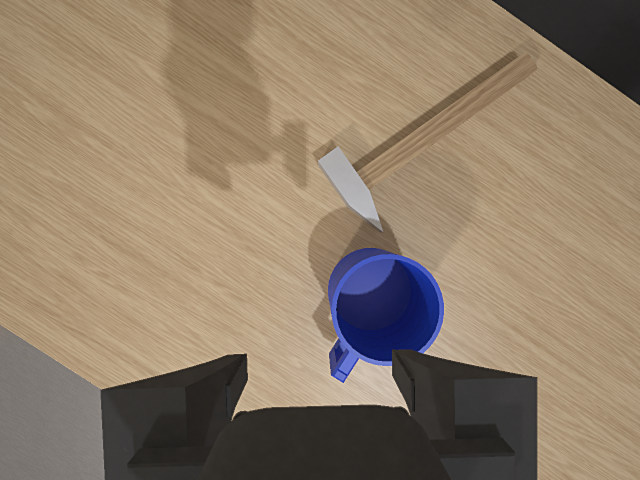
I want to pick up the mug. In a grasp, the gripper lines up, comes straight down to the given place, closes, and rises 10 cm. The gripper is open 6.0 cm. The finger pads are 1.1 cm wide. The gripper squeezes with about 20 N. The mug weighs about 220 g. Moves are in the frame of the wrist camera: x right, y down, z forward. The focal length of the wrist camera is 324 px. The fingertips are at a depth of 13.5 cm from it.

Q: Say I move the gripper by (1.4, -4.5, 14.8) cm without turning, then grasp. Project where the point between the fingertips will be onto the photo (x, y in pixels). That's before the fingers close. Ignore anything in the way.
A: (336, 247)

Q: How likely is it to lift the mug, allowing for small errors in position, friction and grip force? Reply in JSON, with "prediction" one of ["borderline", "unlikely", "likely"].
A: {"prediction": "unlikely"}

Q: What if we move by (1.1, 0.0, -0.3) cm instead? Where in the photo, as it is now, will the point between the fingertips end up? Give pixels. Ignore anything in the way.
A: (347, 367)

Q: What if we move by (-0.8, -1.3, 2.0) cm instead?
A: (304, 322)

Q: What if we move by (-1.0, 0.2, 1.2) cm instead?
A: (297, 357)

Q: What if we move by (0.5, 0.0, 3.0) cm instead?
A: (329, 341)

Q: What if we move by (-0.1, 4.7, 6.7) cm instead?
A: (318, 398)

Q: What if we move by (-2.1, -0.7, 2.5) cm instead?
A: (276, 330)

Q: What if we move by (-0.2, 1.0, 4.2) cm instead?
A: (316, 353)

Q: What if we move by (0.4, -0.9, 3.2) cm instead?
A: (327, 322)
